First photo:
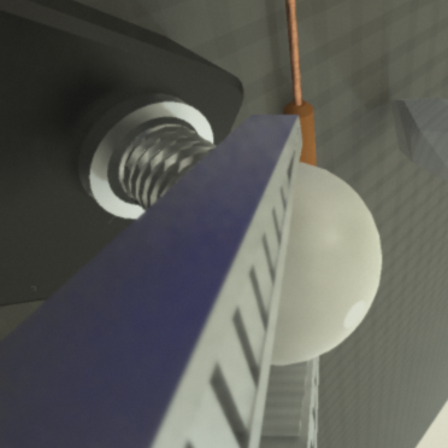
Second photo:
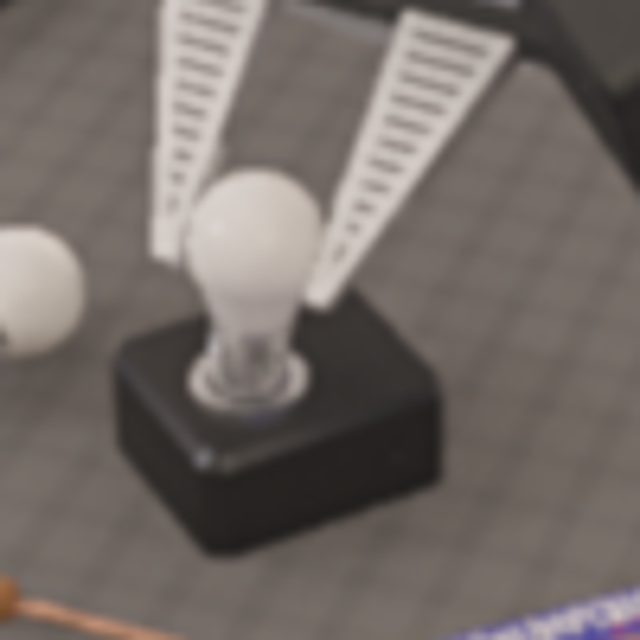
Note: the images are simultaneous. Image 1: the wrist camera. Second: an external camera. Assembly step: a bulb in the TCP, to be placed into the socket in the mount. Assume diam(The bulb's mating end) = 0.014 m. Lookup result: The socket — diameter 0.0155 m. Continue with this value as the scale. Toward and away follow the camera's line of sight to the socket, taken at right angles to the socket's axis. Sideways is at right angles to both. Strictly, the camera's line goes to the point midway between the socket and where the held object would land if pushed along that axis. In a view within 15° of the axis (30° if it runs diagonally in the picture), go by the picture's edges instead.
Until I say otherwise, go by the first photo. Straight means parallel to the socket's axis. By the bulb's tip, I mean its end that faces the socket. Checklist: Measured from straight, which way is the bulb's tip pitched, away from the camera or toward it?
The tip is pitched 4° away from the camera.
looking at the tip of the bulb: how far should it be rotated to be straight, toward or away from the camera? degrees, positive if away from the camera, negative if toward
-4°
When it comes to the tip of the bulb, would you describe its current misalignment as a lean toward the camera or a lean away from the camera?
Away
